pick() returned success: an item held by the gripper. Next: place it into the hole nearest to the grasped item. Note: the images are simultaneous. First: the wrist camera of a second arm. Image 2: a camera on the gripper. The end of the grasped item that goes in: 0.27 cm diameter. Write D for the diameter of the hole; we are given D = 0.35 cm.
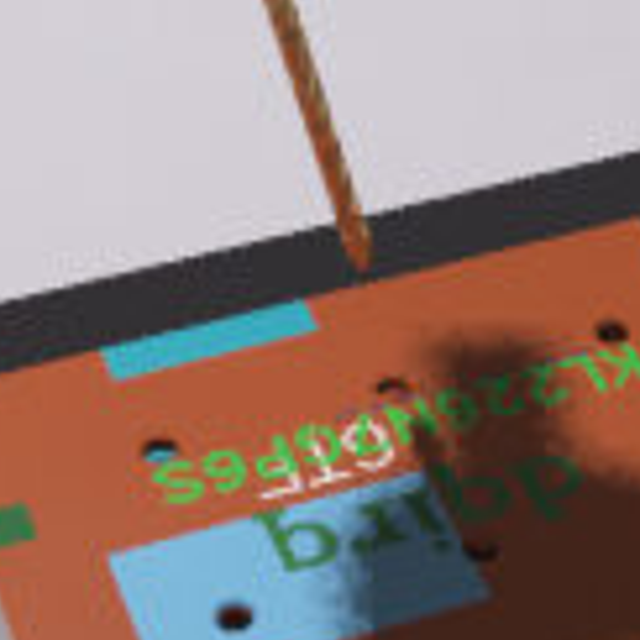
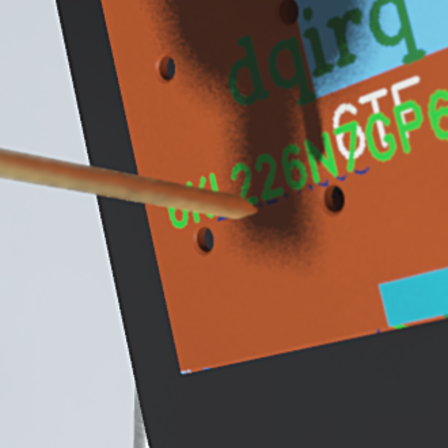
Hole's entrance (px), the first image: (392, 387)
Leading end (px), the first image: (367, 272)
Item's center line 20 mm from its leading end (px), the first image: (325, 142)
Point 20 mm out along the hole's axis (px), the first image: (388, 236)
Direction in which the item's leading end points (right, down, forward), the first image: [0.12, 0.60, 0.79]
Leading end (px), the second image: (256, 210)
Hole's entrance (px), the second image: (331, 199)
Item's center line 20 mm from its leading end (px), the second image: (150, 191)
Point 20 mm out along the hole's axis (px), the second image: (215, 214)
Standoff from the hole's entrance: 15.7 mm
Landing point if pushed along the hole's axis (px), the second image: (345, 199)
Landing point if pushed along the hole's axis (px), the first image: (371, 390)
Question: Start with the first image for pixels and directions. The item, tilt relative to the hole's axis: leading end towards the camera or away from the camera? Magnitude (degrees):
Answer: 12° away
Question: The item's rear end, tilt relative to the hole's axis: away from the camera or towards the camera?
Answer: Towards
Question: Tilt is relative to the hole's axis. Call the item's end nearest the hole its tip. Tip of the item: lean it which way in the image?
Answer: Left
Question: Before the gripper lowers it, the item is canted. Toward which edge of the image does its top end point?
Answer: Left
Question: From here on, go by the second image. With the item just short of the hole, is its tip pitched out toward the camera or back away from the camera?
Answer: Back away from the camera
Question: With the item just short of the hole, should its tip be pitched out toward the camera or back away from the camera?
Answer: Out toward the camera
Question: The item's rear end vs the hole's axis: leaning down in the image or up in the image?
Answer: Up
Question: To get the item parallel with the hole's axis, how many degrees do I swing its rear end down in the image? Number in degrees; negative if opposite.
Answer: 10
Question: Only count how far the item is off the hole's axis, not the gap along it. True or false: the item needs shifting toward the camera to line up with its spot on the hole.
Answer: False
